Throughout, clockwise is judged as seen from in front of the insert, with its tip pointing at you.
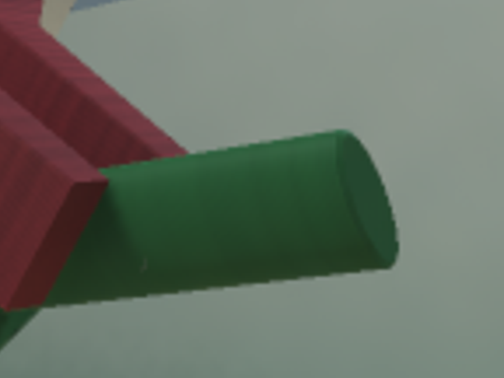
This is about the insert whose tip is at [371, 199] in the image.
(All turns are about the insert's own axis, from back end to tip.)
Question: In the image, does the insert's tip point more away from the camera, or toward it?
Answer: Toward
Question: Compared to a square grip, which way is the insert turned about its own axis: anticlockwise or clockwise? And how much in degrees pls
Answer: 26.7° anticlockwise
